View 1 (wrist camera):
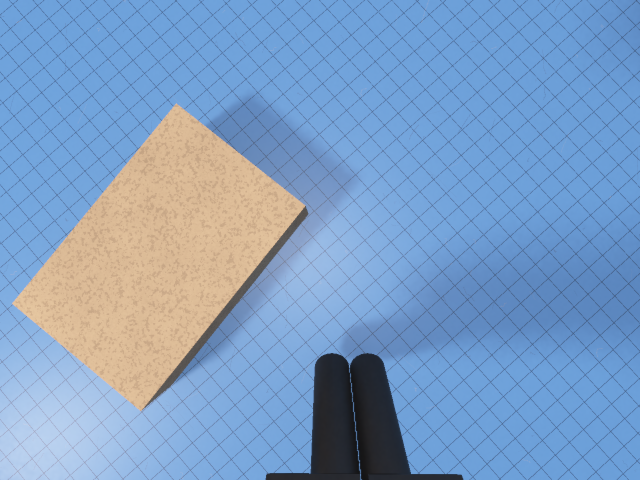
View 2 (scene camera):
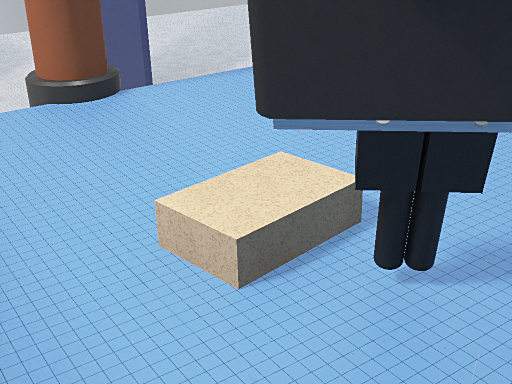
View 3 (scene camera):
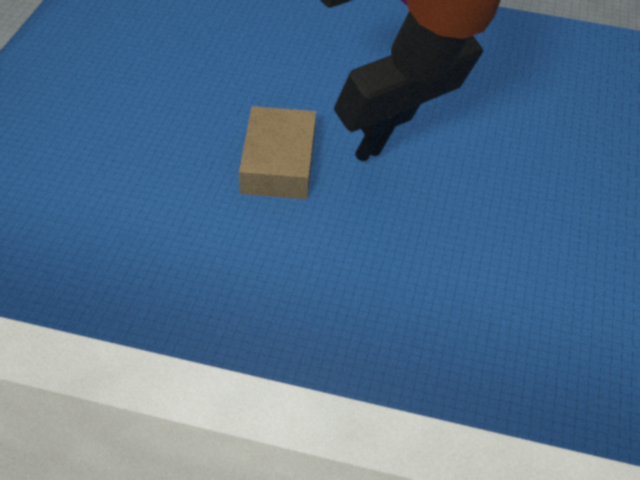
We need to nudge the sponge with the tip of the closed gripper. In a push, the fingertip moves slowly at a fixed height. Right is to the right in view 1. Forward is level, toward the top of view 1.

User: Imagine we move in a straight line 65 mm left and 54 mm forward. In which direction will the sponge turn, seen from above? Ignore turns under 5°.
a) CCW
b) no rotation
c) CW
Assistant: a

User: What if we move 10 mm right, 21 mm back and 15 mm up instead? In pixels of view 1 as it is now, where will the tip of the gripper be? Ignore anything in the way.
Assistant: (380, 439)
